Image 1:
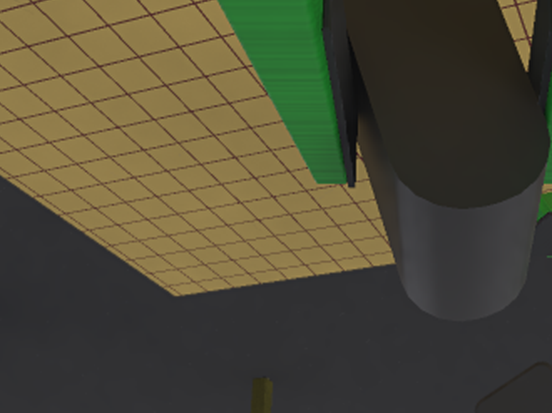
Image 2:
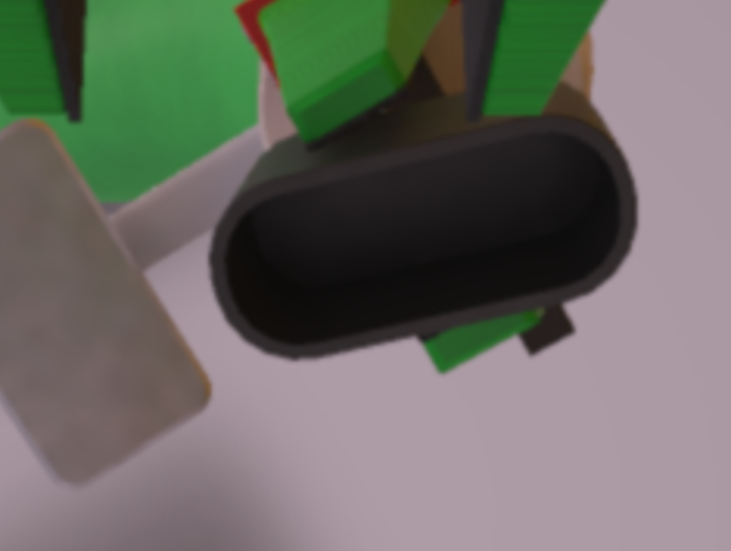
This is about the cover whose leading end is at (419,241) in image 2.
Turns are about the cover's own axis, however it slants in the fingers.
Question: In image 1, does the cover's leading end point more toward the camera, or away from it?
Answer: Away
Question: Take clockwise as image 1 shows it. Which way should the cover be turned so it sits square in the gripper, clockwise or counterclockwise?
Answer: Clockwise
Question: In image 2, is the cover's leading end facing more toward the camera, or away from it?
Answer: Toward
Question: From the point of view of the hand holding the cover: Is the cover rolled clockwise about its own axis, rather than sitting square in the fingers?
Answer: No
